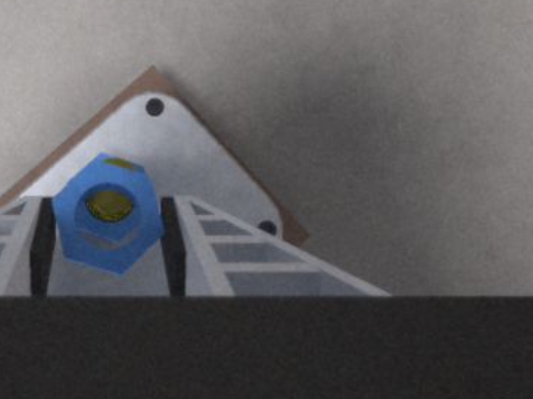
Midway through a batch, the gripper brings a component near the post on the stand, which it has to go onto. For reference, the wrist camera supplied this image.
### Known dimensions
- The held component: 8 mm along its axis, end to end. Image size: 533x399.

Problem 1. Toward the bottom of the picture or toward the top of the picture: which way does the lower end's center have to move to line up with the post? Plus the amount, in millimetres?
Up, 6 mm
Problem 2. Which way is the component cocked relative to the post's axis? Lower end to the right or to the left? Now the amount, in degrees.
Right, 1°
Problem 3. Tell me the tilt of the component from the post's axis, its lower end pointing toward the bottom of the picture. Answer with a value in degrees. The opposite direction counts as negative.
3
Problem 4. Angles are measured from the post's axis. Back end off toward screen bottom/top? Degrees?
Toward screen top, 3°
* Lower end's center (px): (107,221)
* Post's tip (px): (112,184)
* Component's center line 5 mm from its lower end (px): (107,218)
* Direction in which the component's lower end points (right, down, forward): [0.00, 0.23, 0.97]
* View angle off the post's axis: 6°
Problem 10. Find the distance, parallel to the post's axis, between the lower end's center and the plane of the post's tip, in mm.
Unclear from nearly end-on: roughly 0 to 8 mm. A look from the side would settle it.
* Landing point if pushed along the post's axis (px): (107,221)
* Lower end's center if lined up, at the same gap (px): (113,184)
